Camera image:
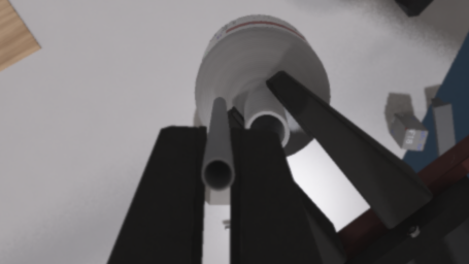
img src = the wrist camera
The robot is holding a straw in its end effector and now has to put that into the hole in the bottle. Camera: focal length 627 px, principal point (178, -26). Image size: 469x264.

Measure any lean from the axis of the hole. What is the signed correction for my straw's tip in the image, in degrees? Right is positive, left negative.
2°
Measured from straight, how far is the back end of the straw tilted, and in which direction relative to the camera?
10°, toward the camera
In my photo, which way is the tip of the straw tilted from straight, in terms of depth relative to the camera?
Away from the camera
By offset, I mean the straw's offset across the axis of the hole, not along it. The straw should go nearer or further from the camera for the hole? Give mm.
Further, 13.0 mm.
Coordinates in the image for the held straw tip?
(219, 103)
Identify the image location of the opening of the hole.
(267, 132)
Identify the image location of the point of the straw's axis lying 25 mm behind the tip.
(219, 109)
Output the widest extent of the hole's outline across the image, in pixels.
36
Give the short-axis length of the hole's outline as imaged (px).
35
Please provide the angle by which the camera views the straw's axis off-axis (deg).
4
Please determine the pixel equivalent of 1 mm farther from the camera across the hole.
2.7
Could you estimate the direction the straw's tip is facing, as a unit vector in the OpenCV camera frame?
[0.07, 0.13, 0.99]
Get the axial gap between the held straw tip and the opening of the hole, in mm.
10.4
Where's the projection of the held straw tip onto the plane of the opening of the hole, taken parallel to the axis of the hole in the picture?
(220, 96)
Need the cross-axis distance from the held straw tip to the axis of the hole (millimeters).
21.0
